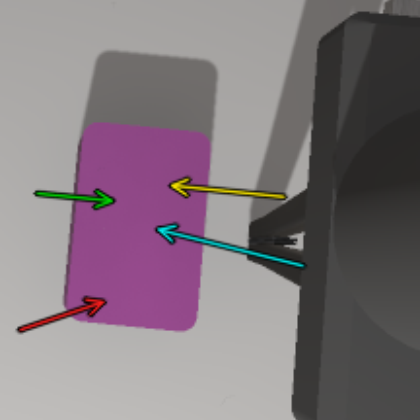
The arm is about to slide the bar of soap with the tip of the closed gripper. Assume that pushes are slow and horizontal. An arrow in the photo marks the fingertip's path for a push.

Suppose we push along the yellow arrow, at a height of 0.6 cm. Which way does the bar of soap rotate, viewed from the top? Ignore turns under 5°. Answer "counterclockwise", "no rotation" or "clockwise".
counterclockwise
